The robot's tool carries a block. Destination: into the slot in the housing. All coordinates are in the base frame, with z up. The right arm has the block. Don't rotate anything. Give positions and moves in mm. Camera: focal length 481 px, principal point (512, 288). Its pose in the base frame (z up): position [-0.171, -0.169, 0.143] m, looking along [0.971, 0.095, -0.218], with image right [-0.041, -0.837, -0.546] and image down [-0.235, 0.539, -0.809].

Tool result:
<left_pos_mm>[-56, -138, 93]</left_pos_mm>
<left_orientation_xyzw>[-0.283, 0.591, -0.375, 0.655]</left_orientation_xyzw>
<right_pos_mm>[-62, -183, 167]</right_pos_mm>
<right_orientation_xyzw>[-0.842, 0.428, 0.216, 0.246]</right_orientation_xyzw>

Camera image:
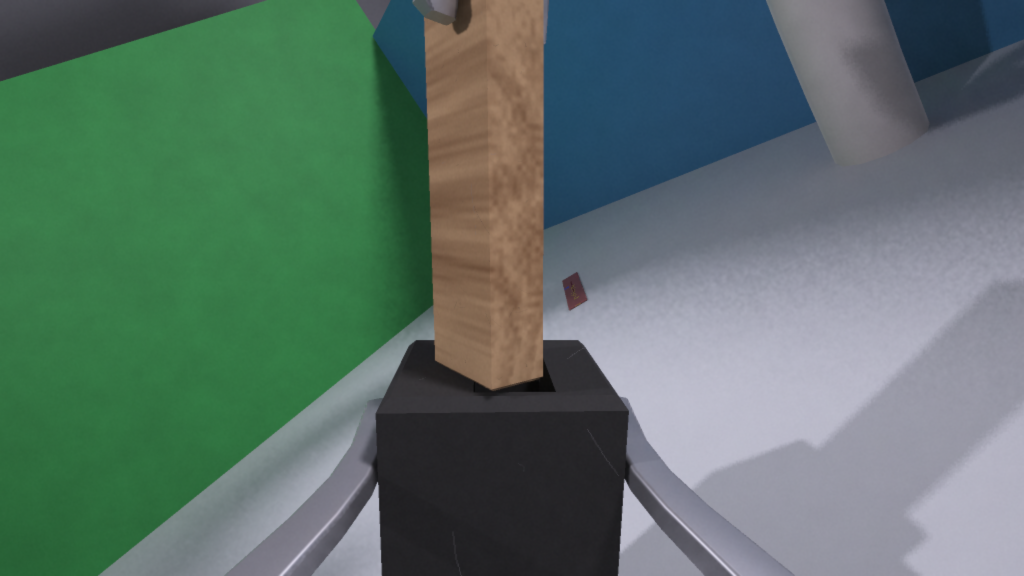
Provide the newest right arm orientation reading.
[-0.842, 0.428, 0.216, 0.246]
